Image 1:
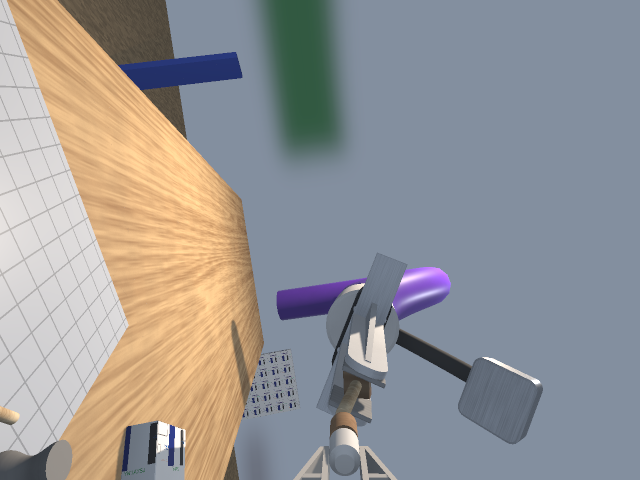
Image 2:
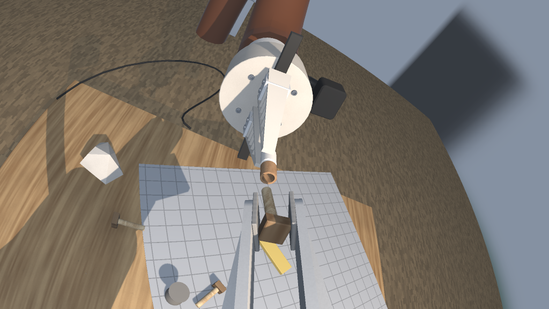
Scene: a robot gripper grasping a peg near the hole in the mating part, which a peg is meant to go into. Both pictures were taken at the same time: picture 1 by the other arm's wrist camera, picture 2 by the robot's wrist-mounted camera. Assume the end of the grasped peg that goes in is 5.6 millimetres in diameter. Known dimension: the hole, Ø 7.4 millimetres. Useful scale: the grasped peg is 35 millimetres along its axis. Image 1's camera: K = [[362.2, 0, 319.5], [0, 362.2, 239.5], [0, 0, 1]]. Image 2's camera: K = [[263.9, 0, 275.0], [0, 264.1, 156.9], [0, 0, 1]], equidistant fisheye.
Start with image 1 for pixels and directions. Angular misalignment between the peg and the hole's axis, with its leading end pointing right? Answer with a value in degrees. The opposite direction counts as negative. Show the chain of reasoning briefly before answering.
Leading end at [341, 415]
30 mm back along its center line: [356, 384]
If it were straight, that would be at [341, 385]
The difference has a component of 15.3 px right
At about 2.07 px/mm, that's 15.3 / 2.07 = 7.4 mm
Its back end leans asin(7.4 / 30) = 14° that way, so its leading end points left
=> -14
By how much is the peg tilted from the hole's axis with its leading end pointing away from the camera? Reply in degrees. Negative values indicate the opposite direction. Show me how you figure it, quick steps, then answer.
Leading end at [341, 415]
30 mm back along its center line: [356, 384]
If it were straight, that would be at [341, 385]
The difference has a component of 2.0 px closer to the camera
At about 2.07 px/mm, that's 2.0 / 2.07 = 1.0 mm
Its back end leans asin(1.0 / 30) = 2° that way, so its leading end points farther from the camera
=> 2
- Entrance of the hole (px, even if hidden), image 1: [343, 425]
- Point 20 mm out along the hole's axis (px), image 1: [342, 401]
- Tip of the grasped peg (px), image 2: [266, 190]
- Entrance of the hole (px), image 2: [268, 178]
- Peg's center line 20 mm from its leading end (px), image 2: [270, 213]
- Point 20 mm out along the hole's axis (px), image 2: [268, 204]
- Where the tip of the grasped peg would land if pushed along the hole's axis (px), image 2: [266, 178]
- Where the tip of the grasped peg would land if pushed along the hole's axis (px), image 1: [342, 427]
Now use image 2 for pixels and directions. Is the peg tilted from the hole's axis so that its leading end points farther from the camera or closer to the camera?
Farther
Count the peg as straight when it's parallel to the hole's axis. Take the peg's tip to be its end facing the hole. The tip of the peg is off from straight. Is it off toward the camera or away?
away
